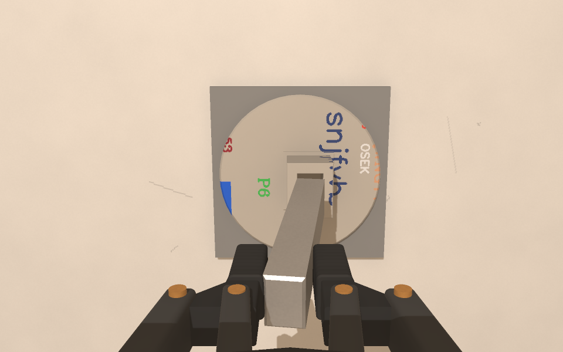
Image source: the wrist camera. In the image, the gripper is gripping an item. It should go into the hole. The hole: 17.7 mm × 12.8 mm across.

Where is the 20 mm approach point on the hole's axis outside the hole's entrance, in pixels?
(311, 201)

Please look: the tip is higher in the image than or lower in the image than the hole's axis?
higher

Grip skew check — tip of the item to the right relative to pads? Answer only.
yes

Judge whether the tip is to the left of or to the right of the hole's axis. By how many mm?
left, 0.6 mm

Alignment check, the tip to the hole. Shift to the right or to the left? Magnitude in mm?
right, 0.6 mm

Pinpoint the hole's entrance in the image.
(309, 191)

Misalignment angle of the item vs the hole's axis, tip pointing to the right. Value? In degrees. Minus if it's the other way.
8

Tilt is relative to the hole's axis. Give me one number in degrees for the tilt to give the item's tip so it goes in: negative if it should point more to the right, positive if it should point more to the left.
+8°

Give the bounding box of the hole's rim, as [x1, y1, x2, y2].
[296, 173, 323, 208]

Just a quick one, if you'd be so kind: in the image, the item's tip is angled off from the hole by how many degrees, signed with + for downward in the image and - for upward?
-7°

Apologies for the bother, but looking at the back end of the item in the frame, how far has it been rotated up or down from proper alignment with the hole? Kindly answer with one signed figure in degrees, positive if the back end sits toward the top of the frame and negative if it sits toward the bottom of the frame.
-7°

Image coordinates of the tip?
(310, 196)

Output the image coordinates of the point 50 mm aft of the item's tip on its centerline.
(297, 250)

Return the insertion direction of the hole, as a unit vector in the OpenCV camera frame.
[0.00, -0.20, 0.98]
